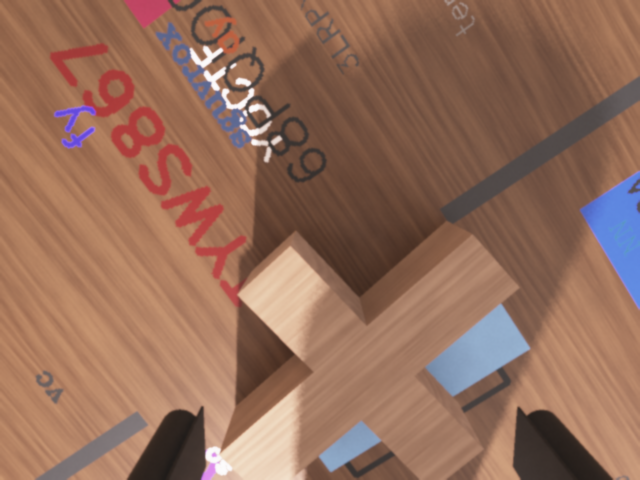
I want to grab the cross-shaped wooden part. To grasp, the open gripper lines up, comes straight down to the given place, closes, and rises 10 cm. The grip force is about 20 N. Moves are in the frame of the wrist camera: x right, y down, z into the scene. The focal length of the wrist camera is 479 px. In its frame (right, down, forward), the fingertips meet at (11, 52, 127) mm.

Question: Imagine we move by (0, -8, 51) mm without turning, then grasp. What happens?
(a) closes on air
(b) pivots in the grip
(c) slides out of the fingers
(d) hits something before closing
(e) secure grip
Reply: e

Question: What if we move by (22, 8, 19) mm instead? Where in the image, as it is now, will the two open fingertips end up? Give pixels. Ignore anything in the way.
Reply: (293, 435) and (562, 436)
